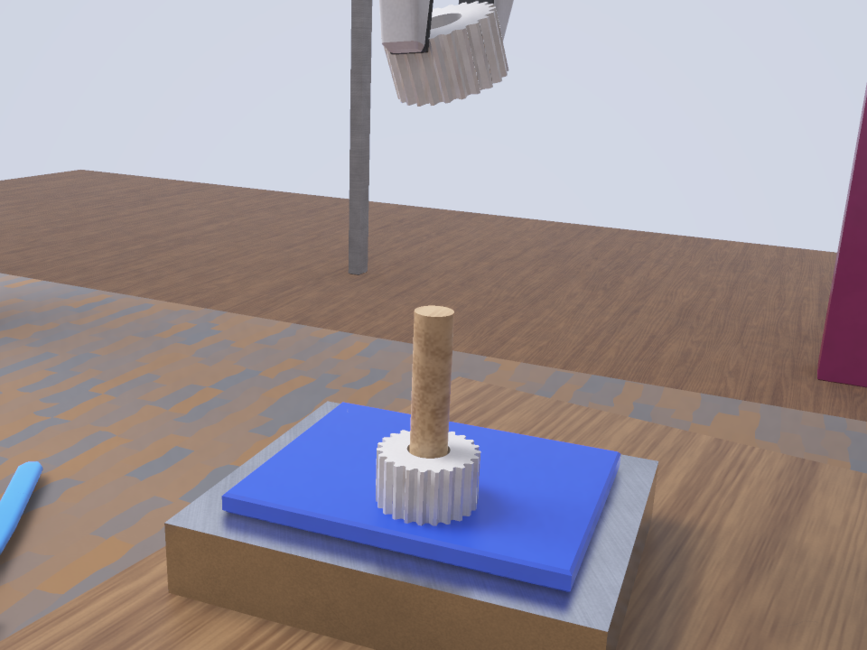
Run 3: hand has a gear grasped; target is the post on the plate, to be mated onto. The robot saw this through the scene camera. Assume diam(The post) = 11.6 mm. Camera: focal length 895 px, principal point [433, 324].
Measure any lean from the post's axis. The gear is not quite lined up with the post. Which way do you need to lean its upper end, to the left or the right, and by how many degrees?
To the right, 16°
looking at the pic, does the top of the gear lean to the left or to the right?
left
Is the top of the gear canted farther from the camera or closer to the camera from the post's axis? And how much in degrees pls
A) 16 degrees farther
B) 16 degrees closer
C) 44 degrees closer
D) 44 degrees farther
B
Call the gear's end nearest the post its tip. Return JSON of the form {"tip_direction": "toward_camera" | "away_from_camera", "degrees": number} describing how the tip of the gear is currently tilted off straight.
{"tip_direction": "away_from_camera", "degrees": 16}
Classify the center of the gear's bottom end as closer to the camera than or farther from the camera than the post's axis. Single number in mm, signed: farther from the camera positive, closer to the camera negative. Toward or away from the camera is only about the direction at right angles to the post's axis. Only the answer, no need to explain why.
8.2
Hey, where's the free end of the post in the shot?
[434, 311]
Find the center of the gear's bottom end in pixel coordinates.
[452, 83]
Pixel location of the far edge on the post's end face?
[434, 305]
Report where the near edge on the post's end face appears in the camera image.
[433, 316]
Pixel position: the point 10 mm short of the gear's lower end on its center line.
[444, 48]
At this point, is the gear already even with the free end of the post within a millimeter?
no
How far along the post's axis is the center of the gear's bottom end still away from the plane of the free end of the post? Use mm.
63.5 mm
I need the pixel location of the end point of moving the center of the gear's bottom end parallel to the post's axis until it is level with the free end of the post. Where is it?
[443, 303]
